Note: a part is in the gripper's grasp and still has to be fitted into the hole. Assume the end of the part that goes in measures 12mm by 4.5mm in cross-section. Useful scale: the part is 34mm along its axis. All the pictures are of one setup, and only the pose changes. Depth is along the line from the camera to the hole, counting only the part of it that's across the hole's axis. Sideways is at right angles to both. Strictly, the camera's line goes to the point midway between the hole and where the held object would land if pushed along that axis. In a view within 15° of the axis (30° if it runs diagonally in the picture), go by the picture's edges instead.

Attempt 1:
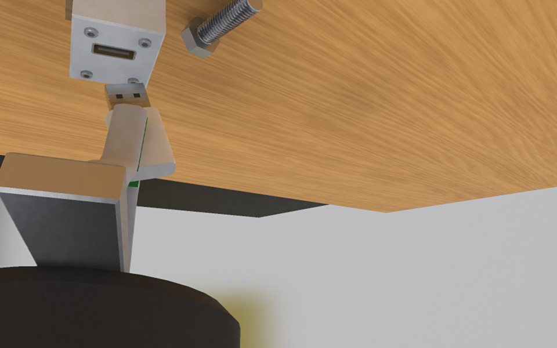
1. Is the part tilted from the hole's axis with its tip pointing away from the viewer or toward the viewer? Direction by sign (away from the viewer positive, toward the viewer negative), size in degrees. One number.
15.9

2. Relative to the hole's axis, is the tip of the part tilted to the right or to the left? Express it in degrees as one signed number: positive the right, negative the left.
-12.5

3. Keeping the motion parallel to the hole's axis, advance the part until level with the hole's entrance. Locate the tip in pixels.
[125, 52]

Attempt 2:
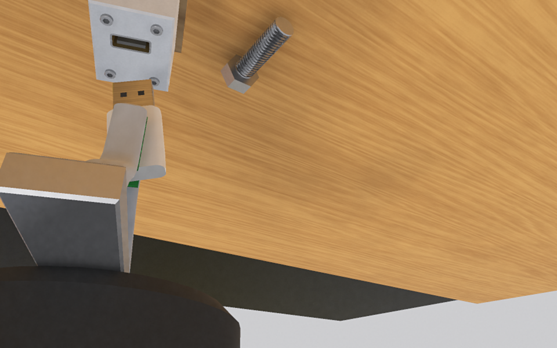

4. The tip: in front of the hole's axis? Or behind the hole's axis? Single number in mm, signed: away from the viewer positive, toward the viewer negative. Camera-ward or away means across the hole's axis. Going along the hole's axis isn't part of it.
-2.0

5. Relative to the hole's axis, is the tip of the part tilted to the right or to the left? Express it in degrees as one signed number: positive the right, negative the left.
-10.5

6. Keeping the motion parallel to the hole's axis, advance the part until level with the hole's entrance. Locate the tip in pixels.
[142, 43]

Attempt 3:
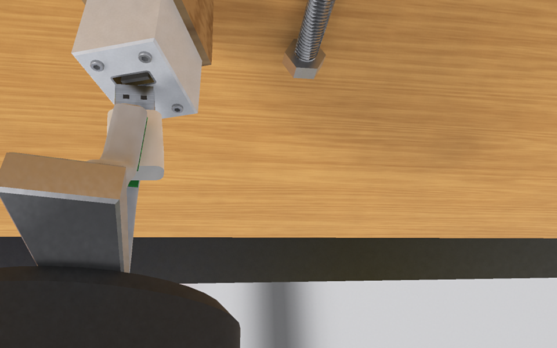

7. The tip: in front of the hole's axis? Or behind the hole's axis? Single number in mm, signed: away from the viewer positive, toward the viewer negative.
2.3

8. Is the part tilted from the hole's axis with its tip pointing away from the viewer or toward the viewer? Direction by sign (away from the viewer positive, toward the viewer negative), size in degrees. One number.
7.1

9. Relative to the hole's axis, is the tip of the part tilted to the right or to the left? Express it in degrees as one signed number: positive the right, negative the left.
-7.2

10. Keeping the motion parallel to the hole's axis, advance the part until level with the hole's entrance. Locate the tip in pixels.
[135, 85]

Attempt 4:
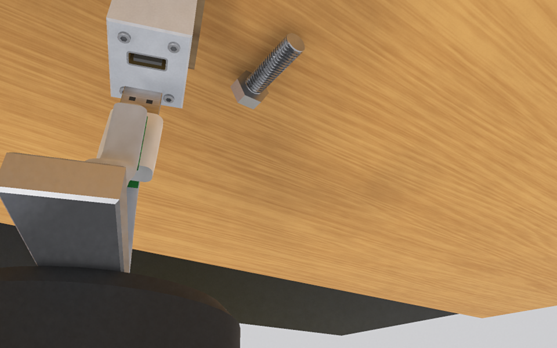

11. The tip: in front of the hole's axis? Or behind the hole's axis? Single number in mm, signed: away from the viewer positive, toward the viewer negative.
1.4

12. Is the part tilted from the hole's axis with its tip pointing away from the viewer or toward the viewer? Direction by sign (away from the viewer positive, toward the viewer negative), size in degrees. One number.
5.9

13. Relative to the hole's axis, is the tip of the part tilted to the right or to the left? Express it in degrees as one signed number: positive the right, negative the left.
1.5

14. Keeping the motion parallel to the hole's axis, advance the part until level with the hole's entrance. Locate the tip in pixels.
[149, 65]

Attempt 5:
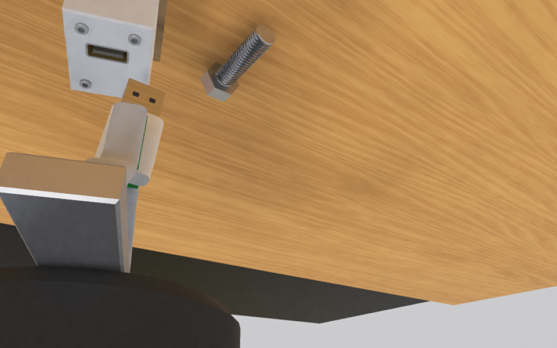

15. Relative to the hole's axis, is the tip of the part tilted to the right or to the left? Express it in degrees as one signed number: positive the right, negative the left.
5.2

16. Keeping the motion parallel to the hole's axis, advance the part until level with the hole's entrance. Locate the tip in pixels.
[150, 60]

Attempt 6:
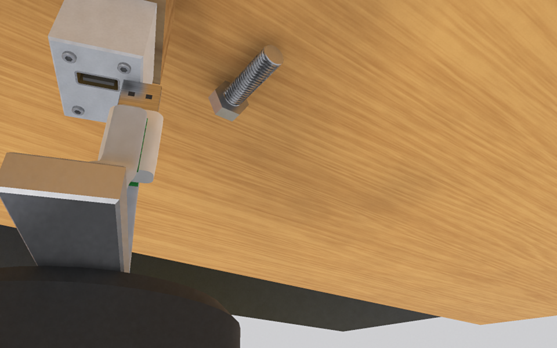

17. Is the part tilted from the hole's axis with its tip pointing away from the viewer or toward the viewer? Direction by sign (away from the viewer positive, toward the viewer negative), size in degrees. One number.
-0.1

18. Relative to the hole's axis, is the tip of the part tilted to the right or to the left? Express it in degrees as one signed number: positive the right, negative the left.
-1.7

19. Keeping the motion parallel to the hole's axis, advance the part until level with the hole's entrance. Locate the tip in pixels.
[143, 85]

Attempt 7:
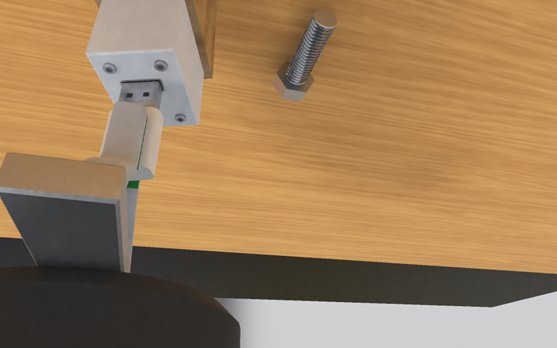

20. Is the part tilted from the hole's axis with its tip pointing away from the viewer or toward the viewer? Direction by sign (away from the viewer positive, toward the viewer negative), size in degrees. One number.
0.0

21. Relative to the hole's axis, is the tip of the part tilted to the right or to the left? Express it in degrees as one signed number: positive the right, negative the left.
0.0

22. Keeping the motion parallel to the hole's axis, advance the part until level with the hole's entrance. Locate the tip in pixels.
[142, 86]

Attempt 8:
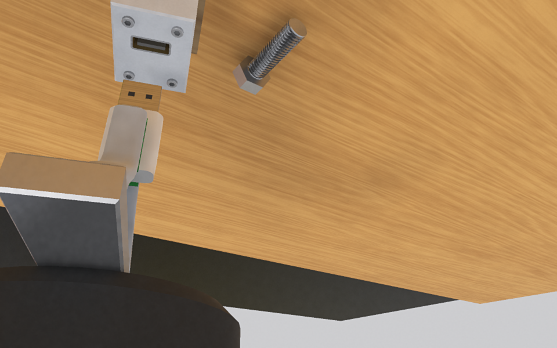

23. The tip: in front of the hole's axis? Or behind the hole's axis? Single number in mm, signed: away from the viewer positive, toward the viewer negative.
0.0

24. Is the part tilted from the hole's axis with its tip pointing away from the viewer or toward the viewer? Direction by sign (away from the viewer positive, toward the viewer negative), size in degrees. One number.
0.0

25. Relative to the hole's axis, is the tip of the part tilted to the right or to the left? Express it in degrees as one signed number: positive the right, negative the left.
0.0

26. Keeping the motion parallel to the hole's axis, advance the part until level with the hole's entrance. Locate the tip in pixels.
[151, 45]
